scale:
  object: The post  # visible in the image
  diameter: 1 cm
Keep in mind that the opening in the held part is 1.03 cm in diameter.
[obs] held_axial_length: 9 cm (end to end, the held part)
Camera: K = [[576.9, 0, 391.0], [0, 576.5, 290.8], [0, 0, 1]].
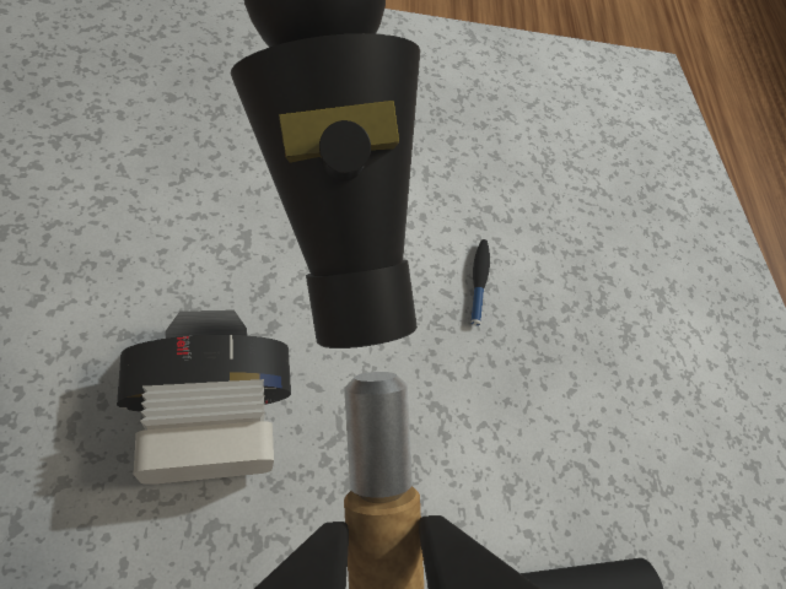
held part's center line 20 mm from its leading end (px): (347, 206)
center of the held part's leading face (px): (367, 335)
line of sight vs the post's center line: 77.4 degrees
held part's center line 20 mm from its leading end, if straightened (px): (360, 205)
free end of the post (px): (375, 376)
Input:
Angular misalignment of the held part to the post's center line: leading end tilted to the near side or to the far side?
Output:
far side
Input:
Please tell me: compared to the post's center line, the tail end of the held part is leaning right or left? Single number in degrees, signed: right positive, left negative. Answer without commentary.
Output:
-5.3
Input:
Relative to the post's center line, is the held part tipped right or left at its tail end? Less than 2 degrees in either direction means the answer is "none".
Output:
left
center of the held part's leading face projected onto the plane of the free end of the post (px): (369, 378)
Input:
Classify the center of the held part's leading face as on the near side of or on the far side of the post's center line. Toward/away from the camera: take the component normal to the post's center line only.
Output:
near side
